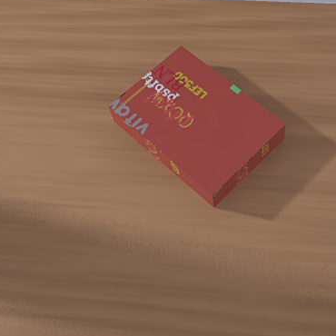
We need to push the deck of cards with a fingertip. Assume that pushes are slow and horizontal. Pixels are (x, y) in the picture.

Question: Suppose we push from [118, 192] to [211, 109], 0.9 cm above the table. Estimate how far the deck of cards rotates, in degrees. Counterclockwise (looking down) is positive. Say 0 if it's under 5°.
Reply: 0
